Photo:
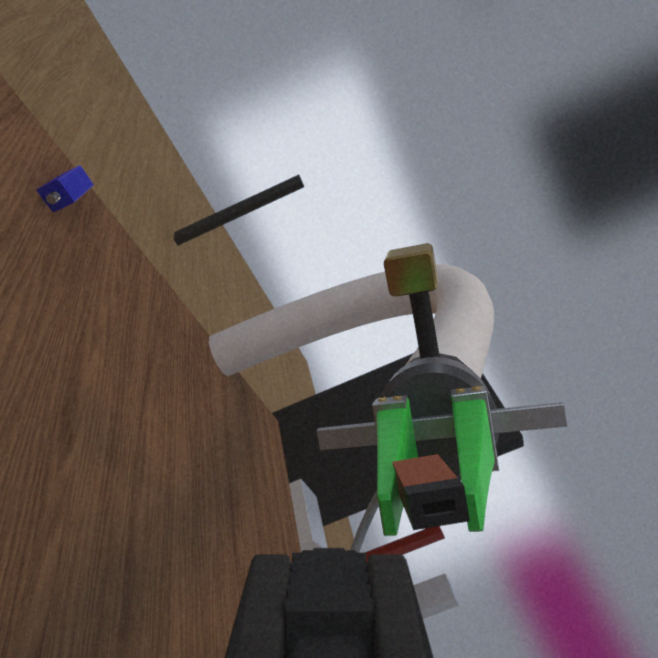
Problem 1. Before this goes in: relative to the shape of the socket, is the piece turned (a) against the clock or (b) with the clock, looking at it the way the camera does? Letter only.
b
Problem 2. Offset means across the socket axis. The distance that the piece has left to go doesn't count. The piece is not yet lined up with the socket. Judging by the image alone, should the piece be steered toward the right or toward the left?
Toward the right
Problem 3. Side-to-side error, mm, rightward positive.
-34 mm
